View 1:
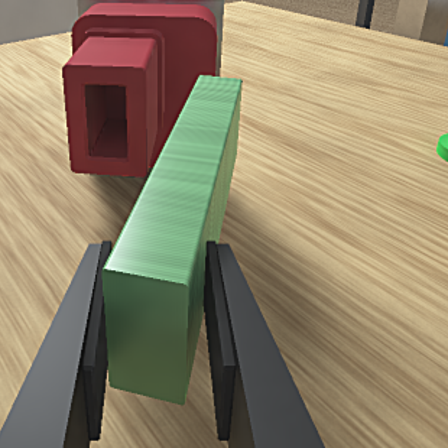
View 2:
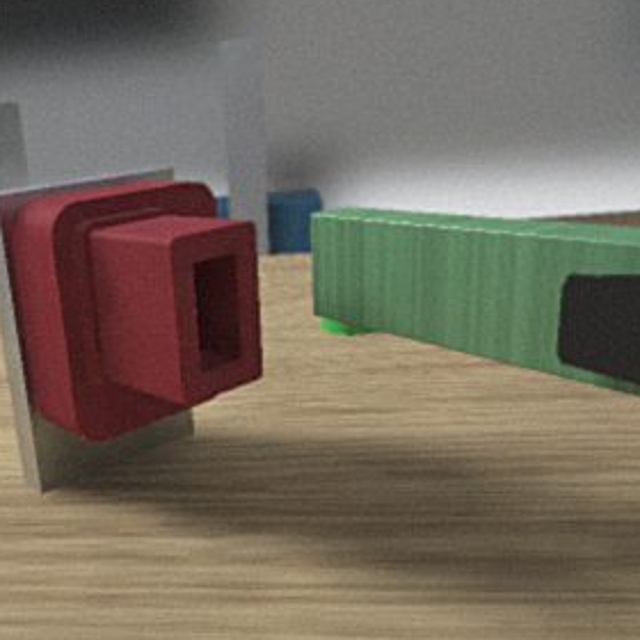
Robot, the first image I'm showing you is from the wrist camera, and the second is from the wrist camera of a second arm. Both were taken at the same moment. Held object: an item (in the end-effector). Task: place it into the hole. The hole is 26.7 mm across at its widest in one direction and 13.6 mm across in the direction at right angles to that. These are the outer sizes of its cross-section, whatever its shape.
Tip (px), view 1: [218, 116]
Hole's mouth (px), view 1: [106, 123]
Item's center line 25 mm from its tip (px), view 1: [205, 156]
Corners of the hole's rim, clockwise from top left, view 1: [83, 85], [125, 87], [127, 159], [88, 157]
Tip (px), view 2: [331, 261]
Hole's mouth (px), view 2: [221, 313]
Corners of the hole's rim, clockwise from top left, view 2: [195, 263], [238, 252], [244, 360], [203, 374]
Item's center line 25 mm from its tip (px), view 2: [406, 273]
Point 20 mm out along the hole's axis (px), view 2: [284, 326]
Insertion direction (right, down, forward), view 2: [-0.60, -0.21, 0.77]
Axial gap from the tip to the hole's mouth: 3.2 mm
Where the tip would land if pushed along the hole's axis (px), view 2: [322, 260]
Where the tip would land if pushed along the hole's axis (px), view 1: [218, 112]

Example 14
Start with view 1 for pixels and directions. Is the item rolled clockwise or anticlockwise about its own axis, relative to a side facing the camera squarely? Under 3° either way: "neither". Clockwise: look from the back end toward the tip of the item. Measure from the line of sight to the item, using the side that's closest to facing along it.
Anticlockwise

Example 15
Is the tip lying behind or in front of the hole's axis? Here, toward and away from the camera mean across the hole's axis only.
In front

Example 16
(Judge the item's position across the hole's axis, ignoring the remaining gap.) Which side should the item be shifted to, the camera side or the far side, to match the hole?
The far side, 13.1 mm.

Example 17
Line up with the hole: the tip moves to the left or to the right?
Left

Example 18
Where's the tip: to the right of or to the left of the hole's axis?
Right

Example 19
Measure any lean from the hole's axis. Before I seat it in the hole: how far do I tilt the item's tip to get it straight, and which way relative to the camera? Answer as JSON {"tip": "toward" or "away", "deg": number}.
{"tip": "away", "deg": 2}

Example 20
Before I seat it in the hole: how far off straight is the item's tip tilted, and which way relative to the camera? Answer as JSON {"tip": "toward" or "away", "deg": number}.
{"tip": "toward", "deg": 2}

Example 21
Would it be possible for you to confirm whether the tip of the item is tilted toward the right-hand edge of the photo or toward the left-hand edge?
It is tilted toward the right-hand edge.

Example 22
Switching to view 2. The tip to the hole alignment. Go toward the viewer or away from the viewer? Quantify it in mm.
33.1 mm toward

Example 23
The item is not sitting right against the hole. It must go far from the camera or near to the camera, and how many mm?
Near to the camera, by 33.1 mm.
